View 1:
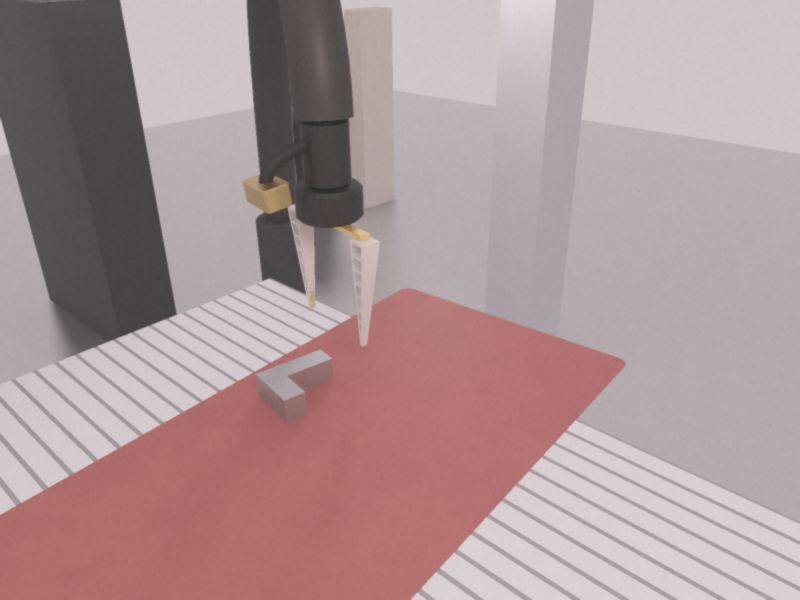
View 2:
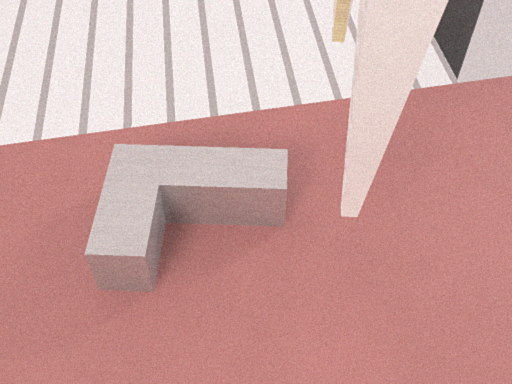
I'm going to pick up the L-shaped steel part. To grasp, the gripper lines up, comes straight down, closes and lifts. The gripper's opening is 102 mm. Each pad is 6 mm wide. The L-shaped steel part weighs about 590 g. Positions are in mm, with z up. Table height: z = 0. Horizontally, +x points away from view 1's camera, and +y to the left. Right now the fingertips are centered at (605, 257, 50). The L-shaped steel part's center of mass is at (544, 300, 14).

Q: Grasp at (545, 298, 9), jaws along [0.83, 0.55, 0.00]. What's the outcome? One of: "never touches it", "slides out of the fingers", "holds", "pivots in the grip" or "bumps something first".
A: holds
